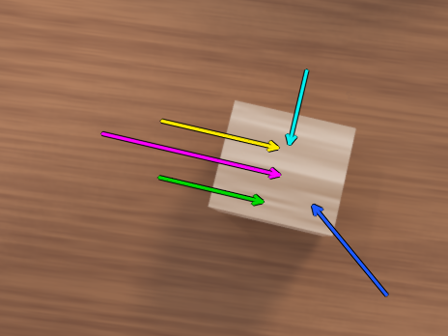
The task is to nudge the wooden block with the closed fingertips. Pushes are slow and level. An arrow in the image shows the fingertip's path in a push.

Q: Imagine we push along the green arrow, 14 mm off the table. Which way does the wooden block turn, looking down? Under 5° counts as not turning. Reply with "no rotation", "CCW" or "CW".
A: CCW
